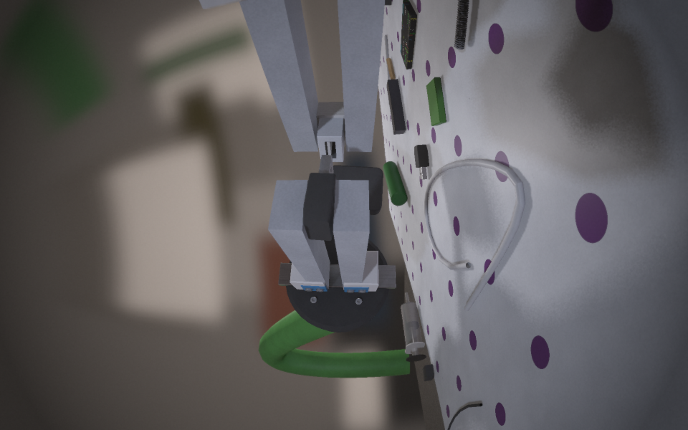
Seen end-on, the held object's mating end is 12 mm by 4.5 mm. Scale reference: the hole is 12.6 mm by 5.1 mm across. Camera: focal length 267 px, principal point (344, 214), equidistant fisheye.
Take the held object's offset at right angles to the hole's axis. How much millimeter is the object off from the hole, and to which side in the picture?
0.7 mm to the left
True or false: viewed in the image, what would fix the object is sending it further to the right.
True
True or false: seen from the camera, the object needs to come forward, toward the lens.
False
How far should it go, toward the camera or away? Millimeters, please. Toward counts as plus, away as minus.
-5.1 mm
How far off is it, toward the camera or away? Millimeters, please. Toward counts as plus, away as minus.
+5.1 mm
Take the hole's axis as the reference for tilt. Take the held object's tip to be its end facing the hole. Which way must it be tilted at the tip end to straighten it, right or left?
left
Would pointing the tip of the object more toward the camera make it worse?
No
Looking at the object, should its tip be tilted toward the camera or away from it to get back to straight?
toward
